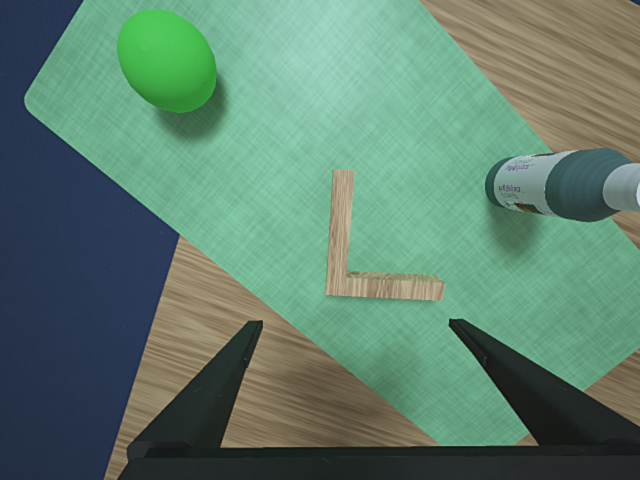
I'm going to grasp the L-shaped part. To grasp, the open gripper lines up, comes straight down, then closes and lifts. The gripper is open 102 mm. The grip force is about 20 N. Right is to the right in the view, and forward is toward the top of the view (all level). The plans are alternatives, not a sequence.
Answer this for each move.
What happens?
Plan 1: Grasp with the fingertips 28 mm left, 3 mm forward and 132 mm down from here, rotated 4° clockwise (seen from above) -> It's held firmly, and lifts cleanly.
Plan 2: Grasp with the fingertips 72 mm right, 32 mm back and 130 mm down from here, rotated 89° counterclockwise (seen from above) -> It's held firmly, and lifts cleanly.
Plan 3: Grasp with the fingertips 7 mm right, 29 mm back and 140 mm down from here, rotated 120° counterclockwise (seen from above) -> It slips out as the fingers close.
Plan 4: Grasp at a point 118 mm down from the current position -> The fingers miss it, and close on air.
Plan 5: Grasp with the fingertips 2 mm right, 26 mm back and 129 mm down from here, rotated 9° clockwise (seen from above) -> A finger hits the L-shaped part on the way in.
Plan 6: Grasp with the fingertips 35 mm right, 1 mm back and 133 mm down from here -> It's held firmly, and lifts cleanly.
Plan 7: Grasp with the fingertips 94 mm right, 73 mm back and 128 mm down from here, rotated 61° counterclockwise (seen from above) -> The fingers miss it, and close on air.
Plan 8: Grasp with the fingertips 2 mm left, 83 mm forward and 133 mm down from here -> It's held firmly, and lifts cleanly.
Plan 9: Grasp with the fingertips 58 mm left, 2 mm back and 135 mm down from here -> A finger hits the L-shaped part on the way in.
